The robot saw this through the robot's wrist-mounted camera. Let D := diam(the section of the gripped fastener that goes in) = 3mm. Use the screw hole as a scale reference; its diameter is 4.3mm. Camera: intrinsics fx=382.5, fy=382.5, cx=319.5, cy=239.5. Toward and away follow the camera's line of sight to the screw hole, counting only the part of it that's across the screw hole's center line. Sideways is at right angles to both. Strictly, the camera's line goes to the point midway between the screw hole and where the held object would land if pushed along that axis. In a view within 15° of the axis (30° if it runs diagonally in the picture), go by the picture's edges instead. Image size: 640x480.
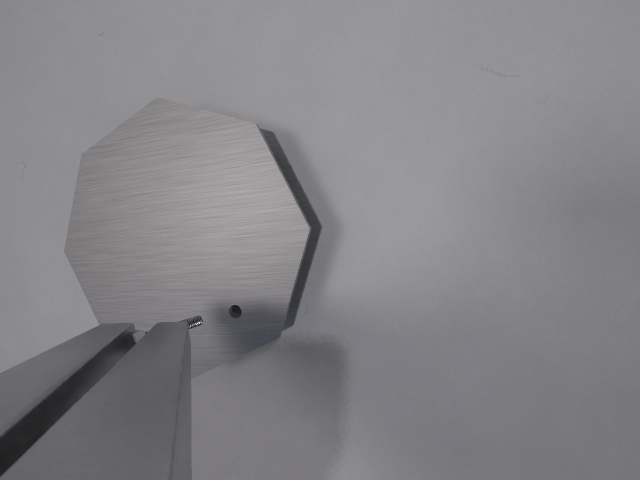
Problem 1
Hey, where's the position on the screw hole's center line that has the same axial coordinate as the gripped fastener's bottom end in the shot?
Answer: (216, 322)
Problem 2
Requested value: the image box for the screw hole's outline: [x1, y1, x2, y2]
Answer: [228, 304, 241, 318]
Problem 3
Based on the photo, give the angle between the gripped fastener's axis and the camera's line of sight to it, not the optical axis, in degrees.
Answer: 52.4°
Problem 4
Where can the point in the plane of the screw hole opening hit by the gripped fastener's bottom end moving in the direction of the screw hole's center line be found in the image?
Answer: (220, 310)
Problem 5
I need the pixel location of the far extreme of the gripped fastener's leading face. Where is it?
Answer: (196, 322)
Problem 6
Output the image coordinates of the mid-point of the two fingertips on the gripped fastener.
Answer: (148, 332)
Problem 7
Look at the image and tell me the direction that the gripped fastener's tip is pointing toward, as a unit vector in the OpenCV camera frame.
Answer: [0.54, -0.09, 0.84]
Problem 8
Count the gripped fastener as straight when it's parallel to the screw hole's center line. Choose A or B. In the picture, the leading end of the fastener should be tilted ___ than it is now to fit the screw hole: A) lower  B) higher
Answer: B
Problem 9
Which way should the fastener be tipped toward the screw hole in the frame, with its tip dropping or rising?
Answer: rising
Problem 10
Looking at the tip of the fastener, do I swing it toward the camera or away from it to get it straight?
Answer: Away
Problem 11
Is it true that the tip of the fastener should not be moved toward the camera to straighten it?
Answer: Yes
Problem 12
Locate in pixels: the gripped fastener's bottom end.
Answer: (199, 320)
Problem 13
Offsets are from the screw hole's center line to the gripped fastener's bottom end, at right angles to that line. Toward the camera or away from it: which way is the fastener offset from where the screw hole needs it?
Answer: Away
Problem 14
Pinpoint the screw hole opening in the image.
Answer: (235, 311)
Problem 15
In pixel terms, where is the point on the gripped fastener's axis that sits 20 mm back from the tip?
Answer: (132, 342)
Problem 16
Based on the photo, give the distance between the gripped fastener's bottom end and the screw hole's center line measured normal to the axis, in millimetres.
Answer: 5.2 mm
